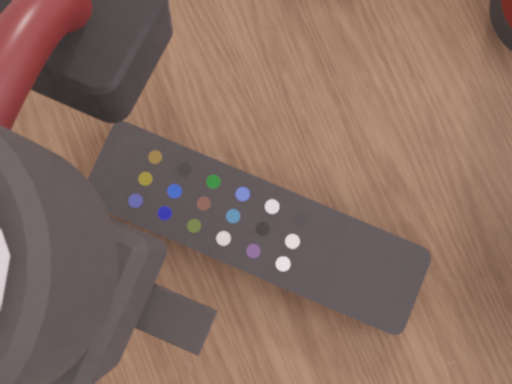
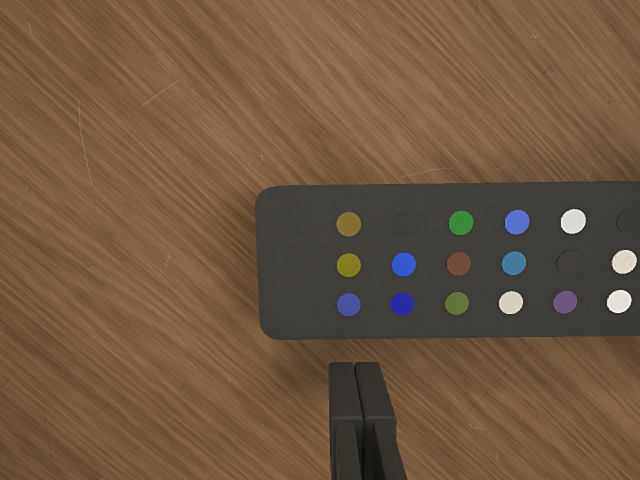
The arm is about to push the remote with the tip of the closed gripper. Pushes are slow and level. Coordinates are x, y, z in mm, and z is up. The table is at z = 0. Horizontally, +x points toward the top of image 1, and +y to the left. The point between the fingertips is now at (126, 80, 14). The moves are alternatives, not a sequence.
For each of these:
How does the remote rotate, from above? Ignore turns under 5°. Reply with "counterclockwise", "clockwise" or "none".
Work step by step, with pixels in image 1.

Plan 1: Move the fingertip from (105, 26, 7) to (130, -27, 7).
Center of mass: (255, 226)
Path: (223, 301) to (326, 253)
Looking along the push, its line passes 28 mm right of the center of mass.
Pushing on the right turns it counterclockwise.
Answer: counterclockwise

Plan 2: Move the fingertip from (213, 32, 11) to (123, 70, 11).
Center of mass: (255, 226)
Path: (212, 93) to (136, 265)
Looking along the push, its line passes 48 mm right of the center of mass.
Pushing on the right turns it counterclockwise.
Answer: counterclockwise

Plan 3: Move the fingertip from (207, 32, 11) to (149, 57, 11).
Center of mass: (255, 226)
Path: (212, 104) to (162, 214)
Looking along the push, its line passes 46 mm right of the center of mass.
Pushing on the right turns it counterclockwise.
Answer: counterclockwise
